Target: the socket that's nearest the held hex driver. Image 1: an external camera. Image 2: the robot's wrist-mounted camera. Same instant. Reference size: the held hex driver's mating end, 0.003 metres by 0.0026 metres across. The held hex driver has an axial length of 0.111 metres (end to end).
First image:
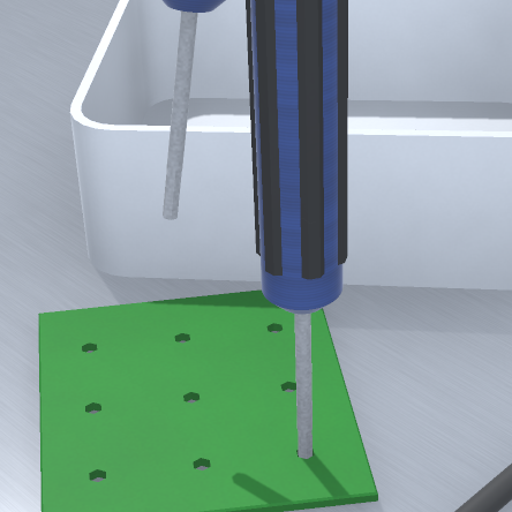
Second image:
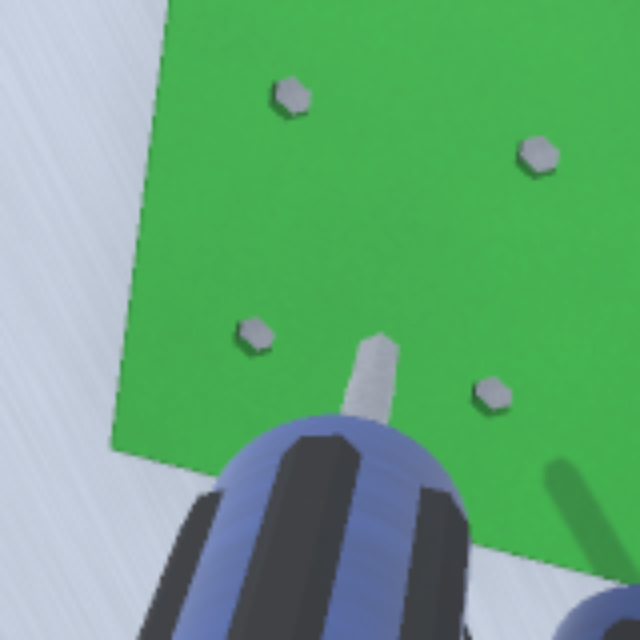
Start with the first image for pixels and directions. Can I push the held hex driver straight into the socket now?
No. Tilt the held hex driver's rear end 10° left and 10° to the near side, pivoting on its leading end. Turn it 4° clockwise, as seen from its rear end. Move the held hex driver 1 mm right. Then slide it straight in.
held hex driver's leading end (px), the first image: (169, 217)
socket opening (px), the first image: (191, 397)
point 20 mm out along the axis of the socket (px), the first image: (185, 320)
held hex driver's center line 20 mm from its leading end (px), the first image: (179, 116)
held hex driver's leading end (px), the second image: (378, 353)
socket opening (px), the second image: (537, 157)
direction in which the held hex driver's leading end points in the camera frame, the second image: [0.08, -0.29, 0.95]
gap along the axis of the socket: 44 mm
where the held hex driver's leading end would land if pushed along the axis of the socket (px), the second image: (519, 153)
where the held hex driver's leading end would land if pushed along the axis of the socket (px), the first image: (184, 398)
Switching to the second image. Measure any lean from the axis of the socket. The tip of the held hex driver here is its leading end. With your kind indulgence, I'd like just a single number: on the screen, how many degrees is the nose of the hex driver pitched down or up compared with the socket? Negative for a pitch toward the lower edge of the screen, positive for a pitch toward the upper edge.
-8°
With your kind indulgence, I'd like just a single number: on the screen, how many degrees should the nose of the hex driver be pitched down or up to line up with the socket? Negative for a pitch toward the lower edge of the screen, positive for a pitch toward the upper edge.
+8°
